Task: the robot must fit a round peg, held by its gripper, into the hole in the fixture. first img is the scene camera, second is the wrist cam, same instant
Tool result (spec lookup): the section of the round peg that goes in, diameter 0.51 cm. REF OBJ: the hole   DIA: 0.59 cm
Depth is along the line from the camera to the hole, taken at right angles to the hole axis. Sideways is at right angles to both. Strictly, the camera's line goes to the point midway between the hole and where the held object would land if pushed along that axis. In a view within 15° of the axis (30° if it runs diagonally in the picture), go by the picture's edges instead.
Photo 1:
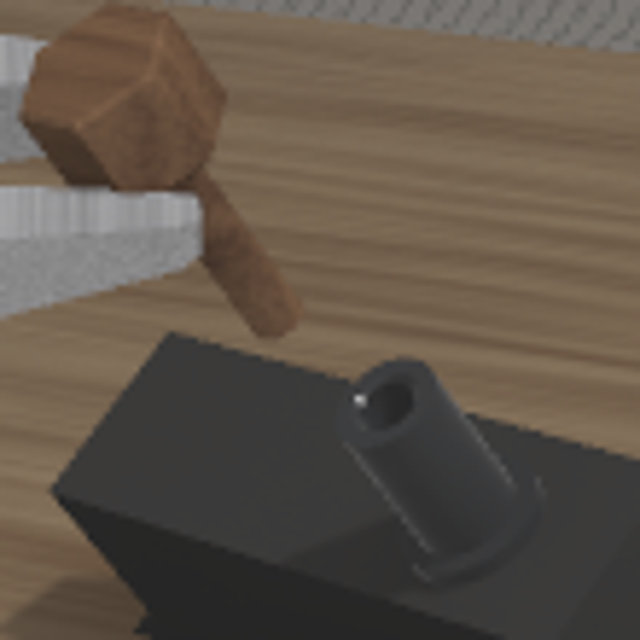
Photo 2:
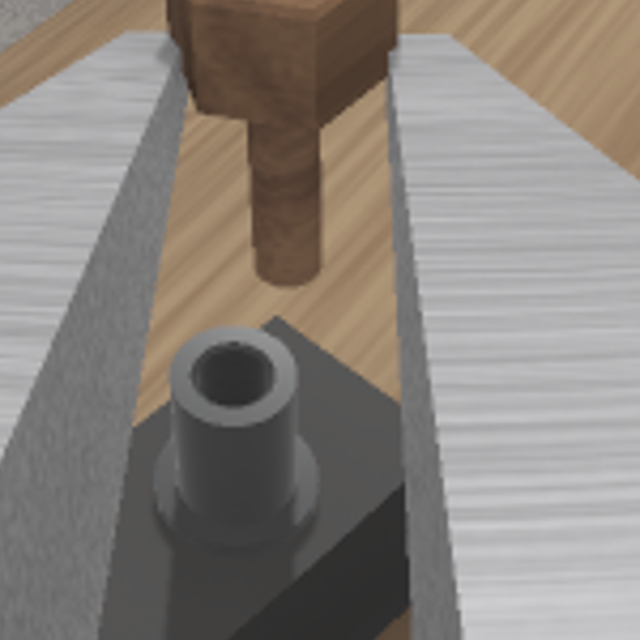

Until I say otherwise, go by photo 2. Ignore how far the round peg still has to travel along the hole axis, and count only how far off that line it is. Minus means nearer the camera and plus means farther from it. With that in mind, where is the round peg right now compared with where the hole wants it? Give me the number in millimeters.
-2 mm
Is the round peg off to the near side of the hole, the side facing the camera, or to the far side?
near
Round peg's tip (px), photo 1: (278, 319)
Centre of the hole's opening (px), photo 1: (385, 402)
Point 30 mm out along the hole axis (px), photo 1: (225, 187)
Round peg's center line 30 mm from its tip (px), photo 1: (109, 87)
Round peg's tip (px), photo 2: (287, 262)
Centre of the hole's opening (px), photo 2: (233, 375)
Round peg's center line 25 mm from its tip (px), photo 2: (280, 26)
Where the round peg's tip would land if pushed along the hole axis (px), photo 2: (286, 392)
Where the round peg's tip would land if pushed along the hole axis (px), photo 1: (371, 442)
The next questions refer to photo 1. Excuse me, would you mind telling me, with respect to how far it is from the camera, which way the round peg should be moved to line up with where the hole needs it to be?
Farther from the camera
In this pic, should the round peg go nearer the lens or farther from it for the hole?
Farther
